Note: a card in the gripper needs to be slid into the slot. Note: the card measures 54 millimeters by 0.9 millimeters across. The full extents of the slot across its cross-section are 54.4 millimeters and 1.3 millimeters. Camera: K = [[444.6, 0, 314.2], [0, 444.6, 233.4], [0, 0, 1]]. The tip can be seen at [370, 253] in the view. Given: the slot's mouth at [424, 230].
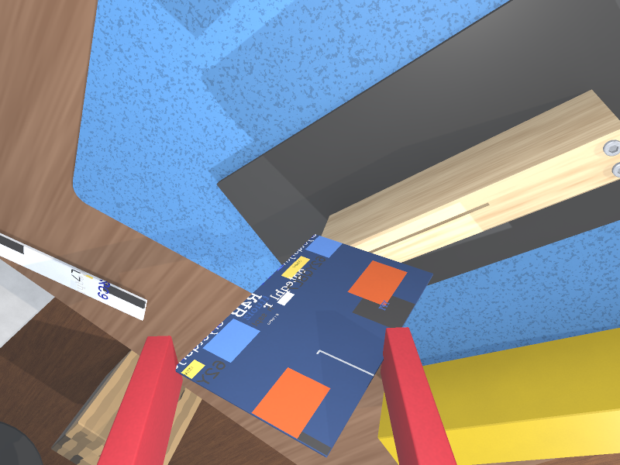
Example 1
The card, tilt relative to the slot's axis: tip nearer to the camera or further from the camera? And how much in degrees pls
0 deg
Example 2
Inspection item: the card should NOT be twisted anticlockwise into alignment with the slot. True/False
False
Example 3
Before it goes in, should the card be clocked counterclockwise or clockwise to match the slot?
counterclockwise
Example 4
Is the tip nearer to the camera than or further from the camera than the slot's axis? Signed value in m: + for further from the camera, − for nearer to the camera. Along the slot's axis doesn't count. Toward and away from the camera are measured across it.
+0.0103
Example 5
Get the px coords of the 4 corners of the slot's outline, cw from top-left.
[369, 251], [485, 203], [487, 206], [370, 253]
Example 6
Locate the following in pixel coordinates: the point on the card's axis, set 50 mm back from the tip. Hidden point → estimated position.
[308, 328]
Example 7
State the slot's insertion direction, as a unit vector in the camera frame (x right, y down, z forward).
[0.24, -0.55, 0.80]
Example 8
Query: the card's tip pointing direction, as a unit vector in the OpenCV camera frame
[0.51, -0.48, 0.71]
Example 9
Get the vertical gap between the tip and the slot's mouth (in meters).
0.0078 m
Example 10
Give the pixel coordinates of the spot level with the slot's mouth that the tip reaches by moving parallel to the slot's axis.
[373, 242]
